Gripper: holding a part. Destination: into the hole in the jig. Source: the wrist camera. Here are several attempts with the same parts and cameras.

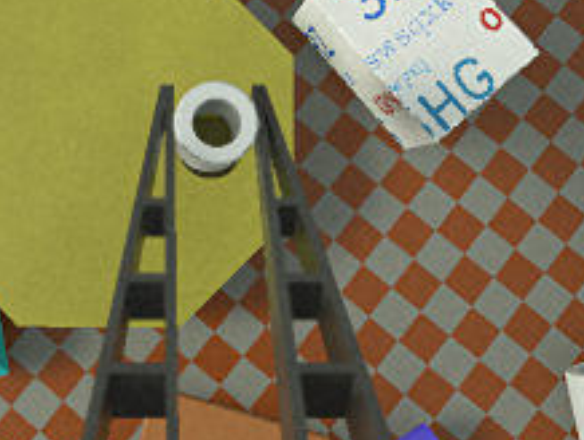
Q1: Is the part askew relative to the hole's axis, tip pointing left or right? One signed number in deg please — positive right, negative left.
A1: 0

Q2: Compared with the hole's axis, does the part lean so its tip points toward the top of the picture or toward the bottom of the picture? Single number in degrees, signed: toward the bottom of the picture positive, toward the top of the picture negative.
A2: 2

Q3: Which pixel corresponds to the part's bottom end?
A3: (209,134)

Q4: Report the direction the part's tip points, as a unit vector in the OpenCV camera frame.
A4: [-0.01, 0.17, 0.99]

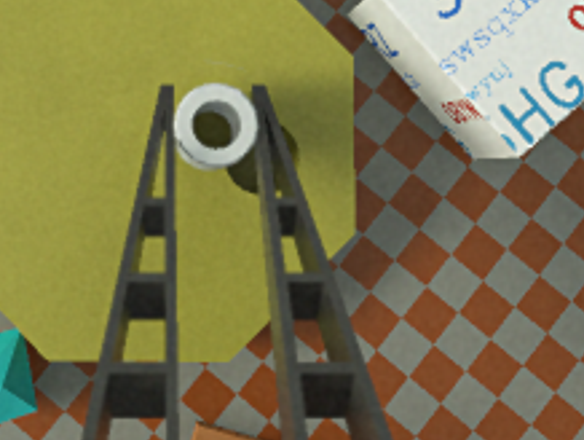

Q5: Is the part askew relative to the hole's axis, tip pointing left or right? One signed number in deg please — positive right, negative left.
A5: 0

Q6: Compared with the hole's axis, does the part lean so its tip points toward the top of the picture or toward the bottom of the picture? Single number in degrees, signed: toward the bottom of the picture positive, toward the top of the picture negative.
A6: 2

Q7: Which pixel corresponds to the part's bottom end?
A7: (210,133)

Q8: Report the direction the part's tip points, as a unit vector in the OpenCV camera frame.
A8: [0.00, 0.14, 0.99]

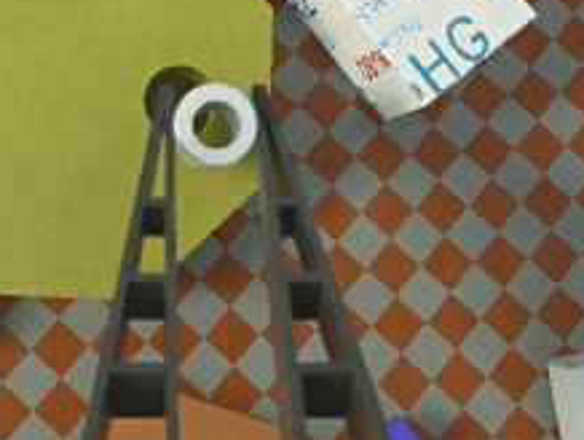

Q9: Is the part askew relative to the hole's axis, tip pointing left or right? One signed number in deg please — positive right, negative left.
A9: 4

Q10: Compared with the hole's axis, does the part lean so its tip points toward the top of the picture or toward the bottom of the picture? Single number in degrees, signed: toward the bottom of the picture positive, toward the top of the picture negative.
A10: -2

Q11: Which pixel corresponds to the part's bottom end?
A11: (210,133)

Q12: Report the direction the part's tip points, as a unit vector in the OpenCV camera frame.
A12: [0.00, 0.14, 0.99]

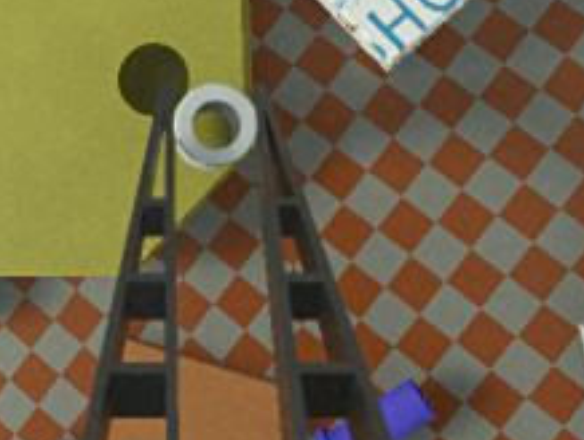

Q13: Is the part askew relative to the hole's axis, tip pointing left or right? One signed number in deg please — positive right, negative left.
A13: -12

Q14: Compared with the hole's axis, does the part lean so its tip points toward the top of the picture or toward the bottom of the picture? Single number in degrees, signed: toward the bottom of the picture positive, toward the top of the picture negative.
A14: 4

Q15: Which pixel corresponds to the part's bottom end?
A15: (210,133)

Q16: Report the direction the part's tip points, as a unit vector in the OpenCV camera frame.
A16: [0.00, 0.14, 0.99]

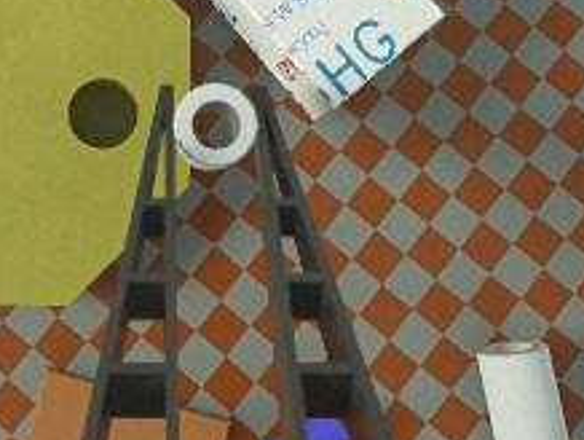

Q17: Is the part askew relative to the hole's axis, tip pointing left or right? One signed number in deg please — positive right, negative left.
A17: 0

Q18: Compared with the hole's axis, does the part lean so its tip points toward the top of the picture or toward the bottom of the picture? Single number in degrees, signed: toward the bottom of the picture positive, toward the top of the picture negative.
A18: 0

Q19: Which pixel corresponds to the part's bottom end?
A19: (210,133)

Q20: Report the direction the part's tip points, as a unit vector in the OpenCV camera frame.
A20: [0.00, 0.14, 0.99]

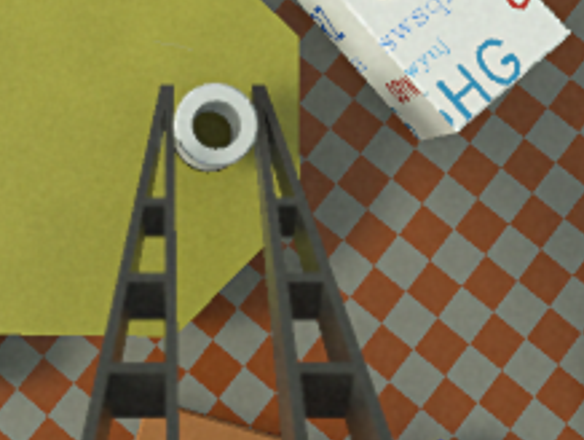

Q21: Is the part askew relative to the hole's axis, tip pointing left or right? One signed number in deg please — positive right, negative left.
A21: 0

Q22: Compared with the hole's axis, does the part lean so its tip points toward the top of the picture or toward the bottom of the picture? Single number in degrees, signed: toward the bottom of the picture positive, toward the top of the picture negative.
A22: 0

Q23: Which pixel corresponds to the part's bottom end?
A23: (210,133)

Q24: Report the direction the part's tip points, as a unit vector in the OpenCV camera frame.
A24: [0.00, 0.14, 0.99]

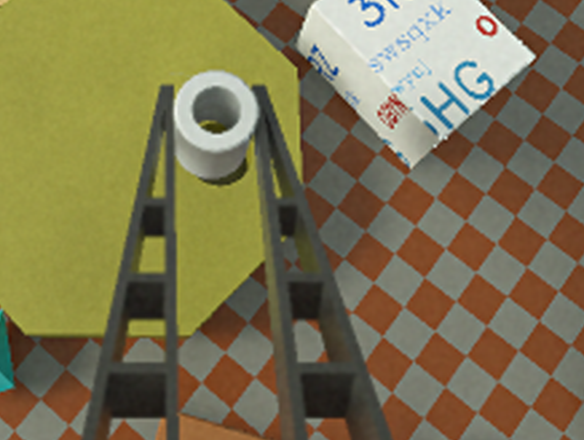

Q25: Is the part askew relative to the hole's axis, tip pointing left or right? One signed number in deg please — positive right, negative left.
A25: 0

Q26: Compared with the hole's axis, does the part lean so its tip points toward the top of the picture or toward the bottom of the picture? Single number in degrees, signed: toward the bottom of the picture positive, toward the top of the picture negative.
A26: 0

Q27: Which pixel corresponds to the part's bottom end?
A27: (210,141)

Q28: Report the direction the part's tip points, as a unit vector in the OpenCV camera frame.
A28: [0.00, 0.32, 0.95]

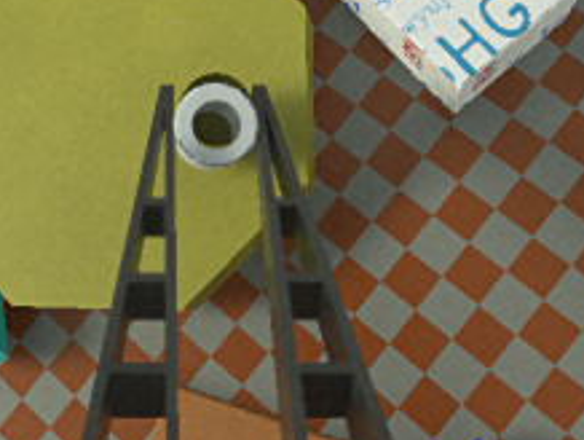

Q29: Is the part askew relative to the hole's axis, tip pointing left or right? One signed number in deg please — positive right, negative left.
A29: -14

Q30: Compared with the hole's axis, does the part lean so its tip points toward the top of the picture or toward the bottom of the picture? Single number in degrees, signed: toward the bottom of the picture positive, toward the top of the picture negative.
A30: -5

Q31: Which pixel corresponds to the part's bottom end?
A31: (210,133)

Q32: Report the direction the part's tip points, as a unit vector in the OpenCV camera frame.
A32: [0.00, 0.14, 0.99]
